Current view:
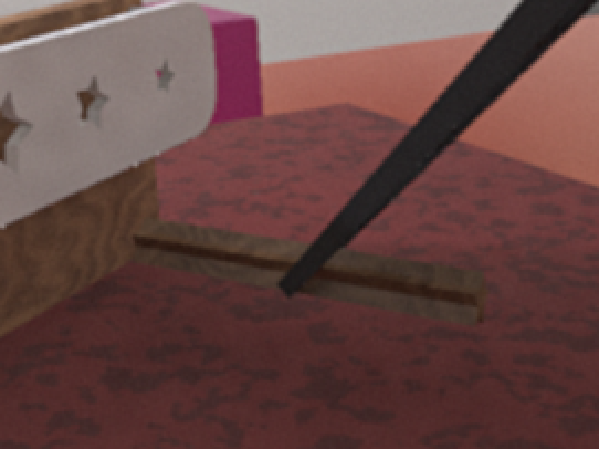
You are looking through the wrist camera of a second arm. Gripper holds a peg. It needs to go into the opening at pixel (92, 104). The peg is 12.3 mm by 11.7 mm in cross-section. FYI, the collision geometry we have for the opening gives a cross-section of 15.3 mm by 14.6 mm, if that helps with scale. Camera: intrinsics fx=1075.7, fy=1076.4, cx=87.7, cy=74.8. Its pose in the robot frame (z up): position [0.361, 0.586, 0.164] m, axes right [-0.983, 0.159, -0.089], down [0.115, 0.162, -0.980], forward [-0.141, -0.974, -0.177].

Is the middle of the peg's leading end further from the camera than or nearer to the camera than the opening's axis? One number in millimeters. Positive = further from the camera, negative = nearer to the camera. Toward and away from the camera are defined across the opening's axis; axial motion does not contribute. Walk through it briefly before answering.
Tip at [142, 241], opening at [92, 104]
Gap along the axis ≈ 11.7 mm
Pushed straight in, it lands at [107, 235]
Its miss has a component of 29.2 px further from the camera
Scale that way ≈ 2.17 px/mm
Offset = 29.2 / 2.17 = 13.5 mm
So: 13.5
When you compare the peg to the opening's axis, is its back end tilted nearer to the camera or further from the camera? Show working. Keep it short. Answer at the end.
Tip at [142, 241]
50 mm back along its center line: [320, 272]
If it were straight, that would be at [316, 268]
The difference has a component of 5.3 px further from the camera
At about 1.76 px/mm, that's 5.3 / 1.76 = 3.0 mm
Its back end leans asin(3.0 / 50) = 3° that way, so its tip points nearer to the camera
So: further
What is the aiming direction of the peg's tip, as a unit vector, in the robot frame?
[0.73, -0.68, 0.04]
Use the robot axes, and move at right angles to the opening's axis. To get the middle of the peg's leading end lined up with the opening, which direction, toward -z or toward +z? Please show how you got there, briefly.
Move toward the bottom of the picture ≈ -34.7 mm, along [0.23, 0.23, -0.95]
Move further from the camera ≈ -13.4 mm, along [-0.68, -0.66, -0.33]
z: -34.7 × -0.95 + -13.4 × -0.33 = 37.4 mm
So: +z
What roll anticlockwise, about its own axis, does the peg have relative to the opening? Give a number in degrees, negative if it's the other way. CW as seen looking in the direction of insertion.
1
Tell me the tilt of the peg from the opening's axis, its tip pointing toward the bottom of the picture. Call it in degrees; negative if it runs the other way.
-1
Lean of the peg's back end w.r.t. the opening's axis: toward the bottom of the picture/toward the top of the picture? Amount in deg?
down, 1°
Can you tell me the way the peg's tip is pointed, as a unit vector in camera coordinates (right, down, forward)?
[-0.83, -0.07, 0.55]
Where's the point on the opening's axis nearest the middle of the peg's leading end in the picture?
[128, 106]
